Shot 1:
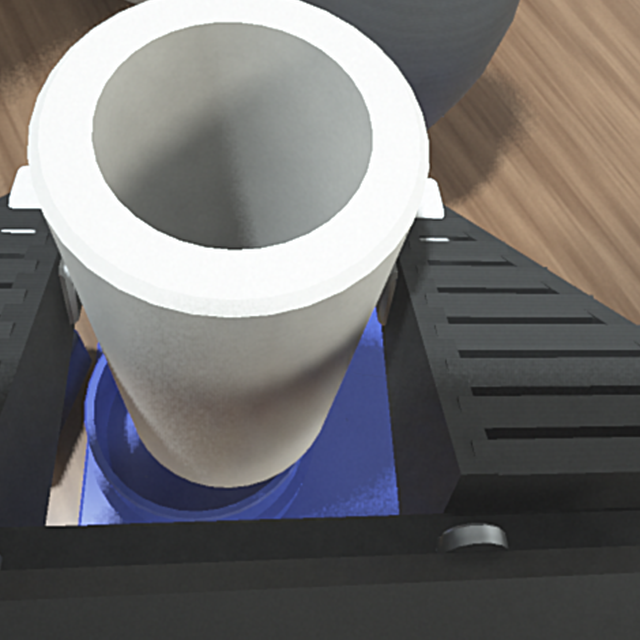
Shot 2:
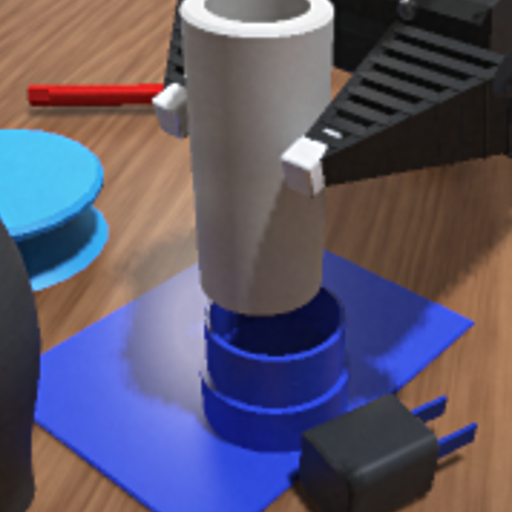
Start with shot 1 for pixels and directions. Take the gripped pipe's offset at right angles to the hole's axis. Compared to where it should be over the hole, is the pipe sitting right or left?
right

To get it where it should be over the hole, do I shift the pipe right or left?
left
